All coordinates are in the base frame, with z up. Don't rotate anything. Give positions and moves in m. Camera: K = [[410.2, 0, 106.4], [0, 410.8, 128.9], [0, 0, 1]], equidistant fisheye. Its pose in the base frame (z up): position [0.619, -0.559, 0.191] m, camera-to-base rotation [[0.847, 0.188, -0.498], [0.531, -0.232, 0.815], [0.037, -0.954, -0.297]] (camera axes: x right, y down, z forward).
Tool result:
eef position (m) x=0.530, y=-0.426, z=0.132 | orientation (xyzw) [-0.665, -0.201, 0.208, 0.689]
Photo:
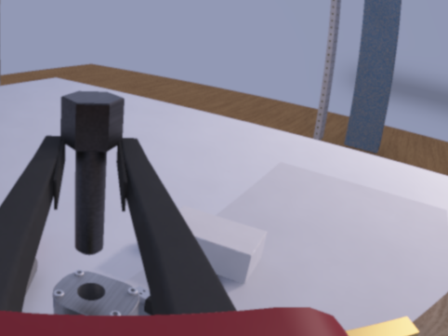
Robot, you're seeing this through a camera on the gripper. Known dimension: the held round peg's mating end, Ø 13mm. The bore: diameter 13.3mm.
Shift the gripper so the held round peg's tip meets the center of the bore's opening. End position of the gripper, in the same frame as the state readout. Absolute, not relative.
x=0.535, y=-0.431, z=0.113
